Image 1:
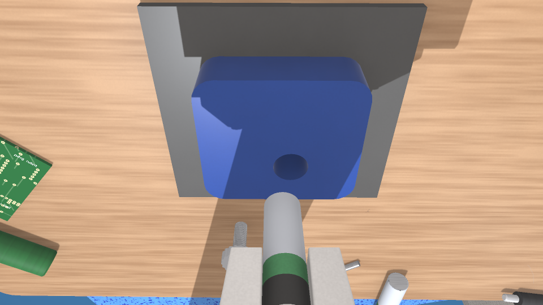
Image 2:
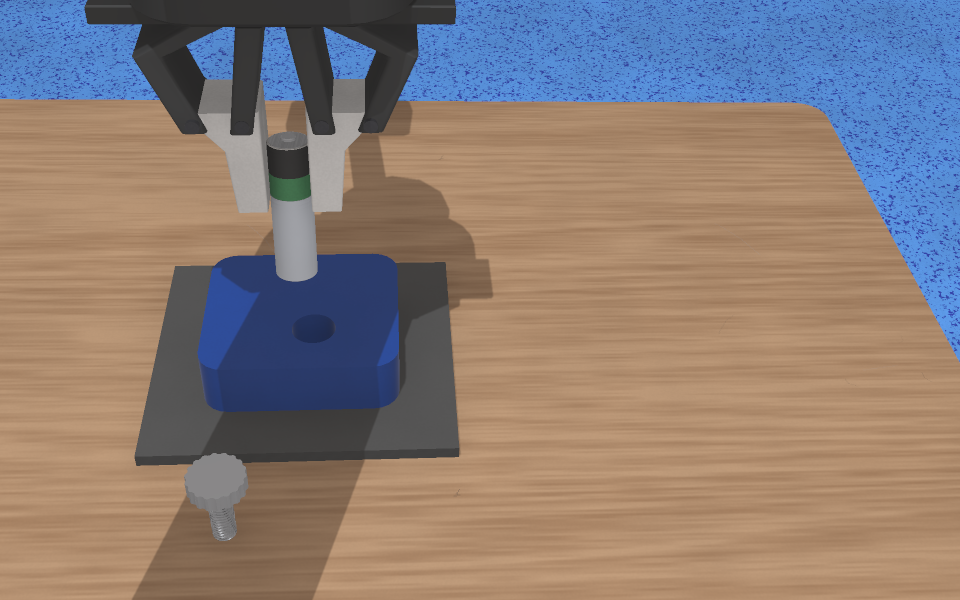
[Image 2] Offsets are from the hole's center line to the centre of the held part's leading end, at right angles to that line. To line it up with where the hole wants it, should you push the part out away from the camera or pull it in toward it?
Pull in
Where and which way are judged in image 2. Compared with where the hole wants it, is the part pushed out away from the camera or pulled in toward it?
Pushed out
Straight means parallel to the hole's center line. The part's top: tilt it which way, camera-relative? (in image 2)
Toward the camera.
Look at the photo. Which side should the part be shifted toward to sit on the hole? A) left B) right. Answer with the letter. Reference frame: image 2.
B
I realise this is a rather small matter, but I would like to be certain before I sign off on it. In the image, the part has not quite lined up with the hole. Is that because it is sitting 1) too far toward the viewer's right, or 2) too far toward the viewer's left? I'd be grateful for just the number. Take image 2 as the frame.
2
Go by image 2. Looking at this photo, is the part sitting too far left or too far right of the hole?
It's sitting too far left.
